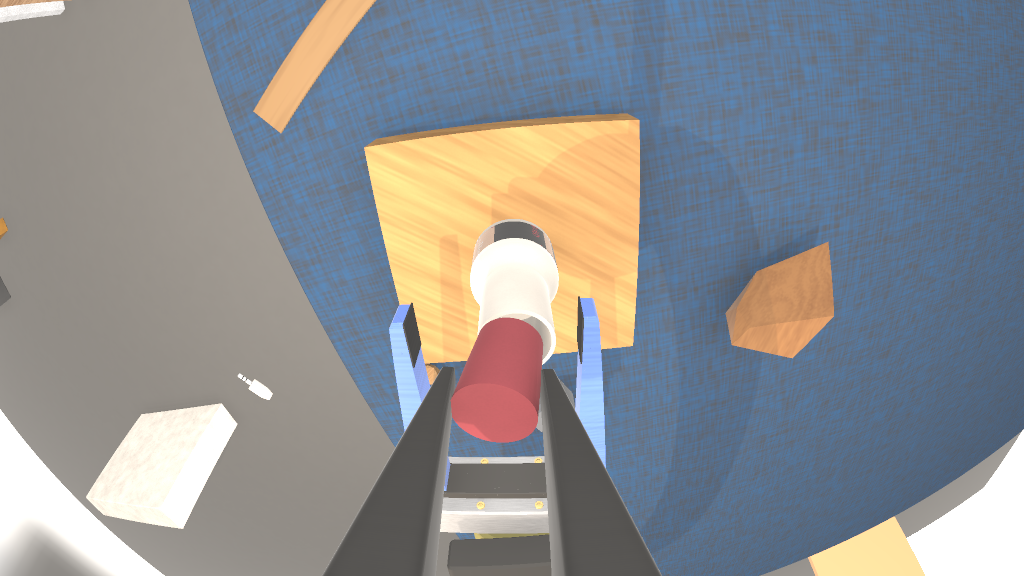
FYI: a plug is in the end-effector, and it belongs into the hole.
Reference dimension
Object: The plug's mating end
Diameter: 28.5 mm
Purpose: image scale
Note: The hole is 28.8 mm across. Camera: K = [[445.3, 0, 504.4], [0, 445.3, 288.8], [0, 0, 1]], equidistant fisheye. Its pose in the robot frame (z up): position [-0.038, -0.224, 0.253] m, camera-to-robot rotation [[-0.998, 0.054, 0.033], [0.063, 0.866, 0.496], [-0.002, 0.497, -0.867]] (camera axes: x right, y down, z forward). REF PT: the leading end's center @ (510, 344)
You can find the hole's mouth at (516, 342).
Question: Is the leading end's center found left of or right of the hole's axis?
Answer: Left
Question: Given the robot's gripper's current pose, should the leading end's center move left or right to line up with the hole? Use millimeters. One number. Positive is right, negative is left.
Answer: 2.5
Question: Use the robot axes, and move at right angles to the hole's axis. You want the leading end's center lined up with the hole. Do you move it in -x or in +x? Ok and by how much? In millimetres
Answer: -x, 2.5 mm
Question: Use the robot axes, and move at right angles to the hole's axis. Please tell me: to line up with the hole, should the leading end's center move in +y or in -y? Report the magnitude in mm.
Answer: +y, 2.7 mm
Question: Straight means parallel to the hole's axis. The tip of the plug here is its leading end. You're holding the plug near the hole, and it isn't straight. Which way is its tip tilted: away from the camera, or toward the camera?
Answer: toward
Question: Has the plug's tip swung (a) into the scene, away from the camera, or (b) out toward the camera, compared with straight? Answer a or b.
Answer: b
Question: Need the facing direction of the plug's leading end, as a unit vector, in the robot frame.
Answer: [-0.16, -0.05, -0.99]
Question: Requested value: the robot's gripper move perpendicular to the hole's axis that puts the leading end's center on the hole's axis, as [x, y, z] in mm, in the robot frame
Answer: [-2.5, 2.7, 0.0]
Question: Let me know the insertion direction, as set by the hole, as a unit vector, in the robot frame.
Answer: [0.00, 0.00, -1.00]
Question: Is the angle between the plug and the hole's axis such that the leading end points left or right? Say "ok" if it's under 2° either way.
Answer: Right
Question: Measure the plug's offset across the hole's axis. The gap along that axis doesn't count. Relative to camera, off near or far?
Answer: Near
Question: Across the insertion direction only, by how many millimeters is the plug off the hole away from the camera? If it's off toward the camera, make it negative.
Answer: -2.6 mm
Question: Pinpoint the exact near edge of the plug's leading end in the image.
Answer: (509, 317)
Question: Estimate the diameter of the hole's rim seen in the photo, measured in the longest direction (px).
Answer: 70 px
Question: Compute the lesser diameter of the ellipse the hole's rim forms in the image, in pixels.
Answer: 56 px
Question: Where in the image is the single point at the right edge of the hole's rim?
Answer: (551, 341)
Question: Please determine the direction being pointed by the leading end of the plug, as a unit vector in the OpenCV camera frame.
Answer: [0.16, -0.54, 0.83]
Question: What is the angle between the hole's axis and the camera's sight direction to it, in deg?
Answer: 37°
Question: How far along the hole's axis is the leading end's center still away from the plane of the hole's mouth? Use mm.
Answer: 4.3 mm
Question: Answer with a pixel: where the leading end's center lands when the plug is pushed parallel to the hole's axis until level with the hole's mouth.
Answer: (510, 337)
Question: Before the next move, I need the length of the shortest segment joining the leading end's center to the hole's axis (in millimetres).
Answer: 3.6 mm
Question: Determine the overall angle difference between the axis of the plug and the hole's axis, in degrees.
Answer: 10°
